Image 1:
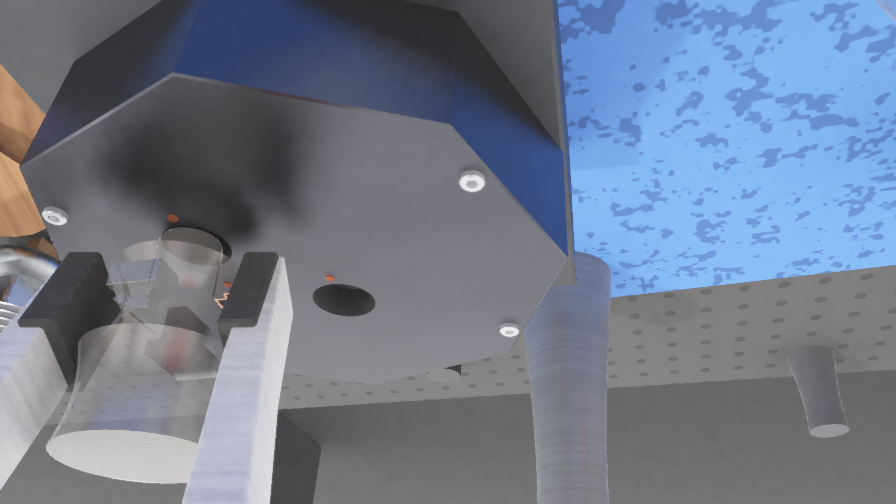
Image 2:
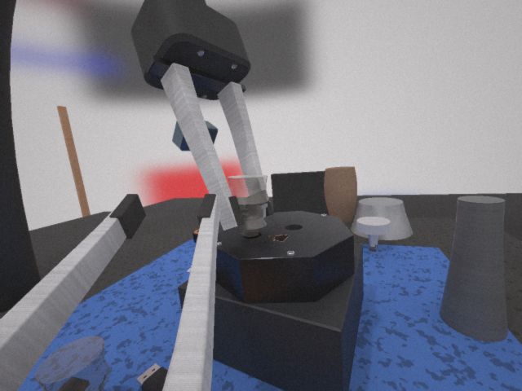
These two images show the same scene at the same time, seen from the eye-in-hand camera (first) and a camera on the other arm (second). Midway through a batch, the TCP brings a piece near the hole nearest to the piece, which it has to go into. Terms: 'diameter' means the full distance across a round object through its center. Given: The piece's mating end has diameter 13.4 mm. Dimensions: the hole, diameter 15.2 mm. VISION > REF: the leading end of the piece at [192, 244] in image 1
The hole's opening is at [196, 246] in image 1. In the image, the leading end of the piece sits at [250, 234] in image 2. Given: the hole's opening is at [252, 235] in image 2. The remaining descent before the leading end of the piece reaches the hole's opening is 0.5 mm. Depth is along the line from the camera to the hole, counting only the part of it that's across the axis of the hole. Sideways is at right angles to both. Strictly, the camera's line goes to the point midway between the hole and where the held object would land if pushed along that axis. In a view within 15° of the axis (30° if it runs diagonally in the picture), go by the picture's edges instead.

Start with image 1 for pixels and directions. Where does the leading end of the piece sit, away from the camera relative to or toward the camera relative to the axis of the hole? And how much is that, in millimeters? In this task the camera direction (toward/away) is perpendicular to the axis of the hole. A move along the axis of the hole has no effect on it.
1 mm toward

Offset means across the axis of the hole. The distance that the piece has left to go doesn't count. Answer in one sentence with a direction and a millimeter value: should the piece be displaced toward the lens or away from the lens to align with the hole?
It should be displaced 1 mm away from the lens.

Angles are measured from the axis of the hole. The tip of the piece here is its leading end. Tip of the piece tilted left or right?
Left

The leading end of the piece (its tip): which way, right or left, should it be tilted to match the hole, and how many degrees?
Right, 3°

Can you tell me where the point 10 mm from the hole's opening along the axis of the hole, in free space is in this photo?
[184, 285]

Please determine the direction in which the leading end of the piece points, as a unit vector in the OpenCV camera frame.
[0.00, -0.84, 0.55]

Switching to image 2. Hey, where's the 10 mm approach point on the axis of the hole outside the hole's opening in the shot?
[251, 223]

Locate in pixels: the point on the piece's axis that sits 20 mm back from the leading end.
[249, 210]

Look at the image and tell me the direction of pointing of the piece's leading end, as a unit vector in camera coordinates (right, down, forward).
[0.04, 0.99, 0.15]

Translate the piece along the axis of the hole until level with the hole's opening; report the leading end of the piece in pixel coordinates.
[250, 235]

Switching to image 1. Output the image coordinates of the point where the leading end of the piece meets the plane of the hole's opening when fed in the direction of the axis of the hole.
[192, 242]
